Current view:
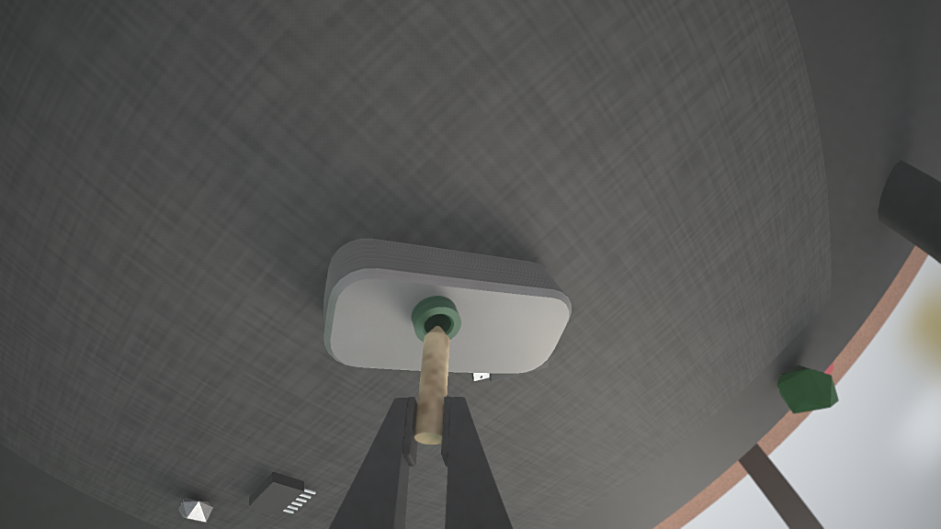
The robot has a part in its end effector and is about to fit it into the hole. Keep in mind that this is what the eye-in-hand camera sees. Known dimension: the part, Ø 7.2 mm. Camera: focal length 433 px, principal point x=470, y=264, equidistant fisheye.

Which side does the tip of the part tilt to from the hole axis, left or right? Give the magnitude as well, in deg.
right, 18°
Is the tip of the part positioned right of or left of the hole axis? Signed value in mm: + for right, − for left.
0
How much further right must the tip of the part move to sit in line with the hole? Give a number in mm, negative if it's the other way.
0
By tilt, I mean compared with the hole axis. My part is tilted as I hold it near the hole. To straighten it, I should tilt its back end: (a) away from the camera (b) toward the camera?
b
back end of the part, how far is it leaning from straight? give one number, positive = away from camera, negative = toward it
+8°
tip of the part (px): x=437, y=327
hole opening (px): x=438, y=326
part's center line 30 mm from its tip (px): x=430, y=422
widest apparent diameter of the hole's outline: 28 px
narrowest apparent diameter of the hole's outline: 21 px
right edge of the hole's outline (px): x=451, y=321
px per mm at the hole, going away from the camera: 2.6
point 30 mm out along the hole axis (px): x=466, y=404
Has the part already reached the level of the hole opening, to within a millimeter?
yes
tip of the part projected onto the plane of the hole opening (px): x=437, y=326
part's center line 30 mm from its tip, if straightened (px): x=465, y=406
